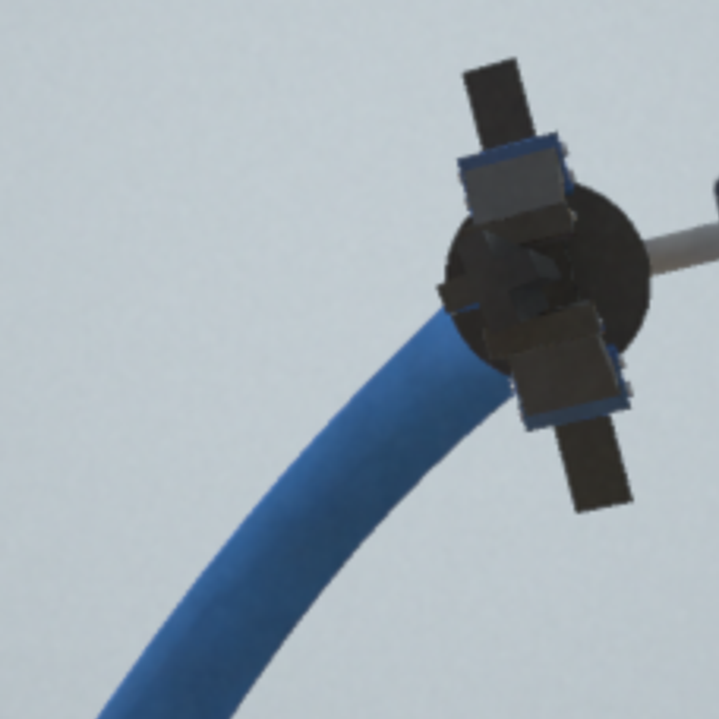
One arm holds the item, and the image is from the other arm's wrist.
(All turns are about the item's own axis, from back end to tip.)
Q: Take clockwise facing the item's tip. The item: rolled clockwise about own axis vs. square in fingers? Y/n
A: no

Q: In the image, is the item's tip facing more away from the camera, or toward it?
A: toward
